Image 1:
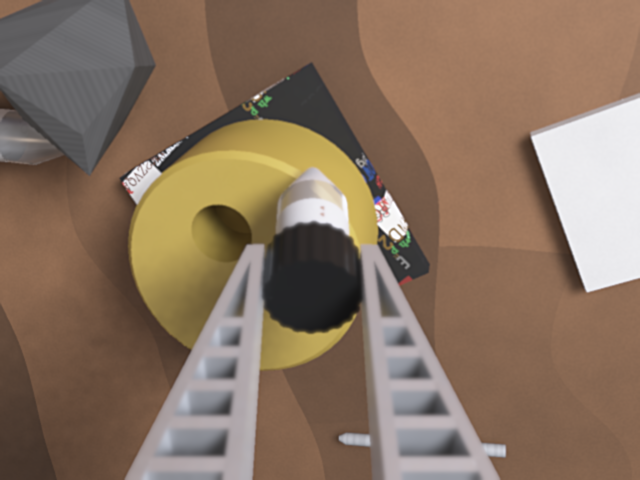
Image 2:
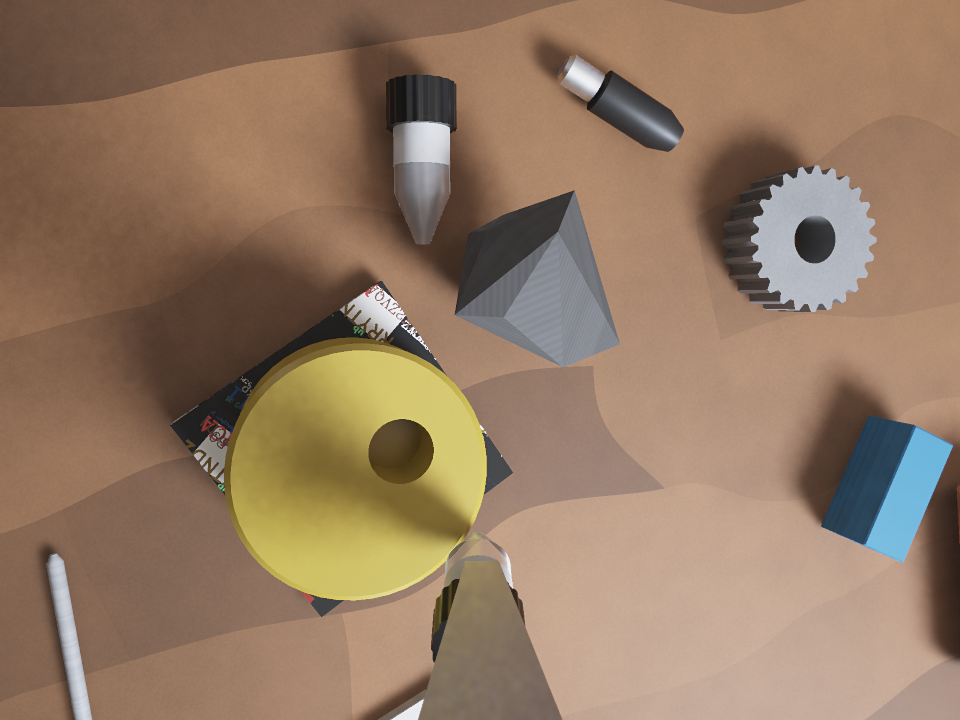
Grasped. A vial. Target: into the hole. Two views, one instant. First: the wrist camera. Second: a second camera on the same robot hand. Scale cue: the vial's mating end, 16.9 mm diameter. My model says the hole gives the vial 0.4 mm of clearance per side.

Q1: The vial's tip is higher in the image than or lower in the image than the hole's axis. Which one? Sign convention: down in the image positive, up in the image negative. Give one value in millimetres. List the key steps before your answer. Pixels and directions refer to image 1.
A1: Leading end at (312, 174), hole at (221, 233)
Gap along the axis ≈ 0.8 mm
Pushed straight in, it lands at (313, 173)
Its miss has a component of 67.6 px up in the image
Scale that way ≈ 3.45 px/mm
Offset = 67.6 / 3.45 = 19.6 mm
So: -19.6
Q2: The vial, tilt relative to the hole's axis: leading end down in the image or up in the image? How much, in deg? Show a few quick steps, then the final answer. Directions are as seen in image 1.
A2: Leading end at (312, 174)
30 mm back along its center line: (312, 246)
If it were straight, that would be at (285, 218)
The difference has a component of 28.5 px down in the image
At about 4.06 px/mm, that's 28.5 / 4.06 = 7.0 mm
Its back end leans asin(7.0 / 30) = 13° that way, so its leading end points up in the image
So: up, 13°
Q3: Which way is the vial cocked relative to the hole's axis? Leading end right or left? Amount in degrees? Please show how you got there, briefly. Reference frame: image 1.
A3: Leading end at (312, 174)
30 mm back along its center line: (312, 246)
If it were straight, that would be at (285, 218)
The difference has a component of 25.6 px right
At about 4.36 px/mm, that's 25.6 / 4.36 = 5.9 mm
Its back end leans asin(5.9 / 30) = 11° that way, so its leading end points left
So: left, 11°
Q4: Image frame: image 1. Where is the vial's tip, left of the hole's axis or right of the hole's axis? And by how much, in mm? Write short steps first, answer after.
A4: Leading end at (312, 174), hole at (221, 233)
Gap along the axis ≈ 0.8 mm
Pushed straight in, it lands at (313, 173)
Its miss has a component of 93.6 px right
Scale that way ≈ 3.6 px/mm
Offset = 93.6 / 3.6 = 26.0 mm
So: right, 26.0 mm
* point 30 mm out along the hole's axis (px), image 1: (182, 283)
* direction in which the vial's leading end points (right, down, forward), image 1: [0.00, -0.61, 0.79]
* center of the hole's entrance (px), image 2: (401, 451)
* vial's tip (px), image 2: (477, 537)
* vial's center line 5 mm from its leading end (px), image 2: (477, 547)
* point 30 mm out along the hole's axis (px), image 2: (420, 477)
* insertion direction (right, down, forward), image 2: [-0.24, -0.08, 0.97]
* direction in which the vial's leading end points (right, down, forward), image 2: [-0.01, -0.28, 0.96]
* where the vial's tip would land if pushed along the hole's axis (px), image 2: (476, 537)
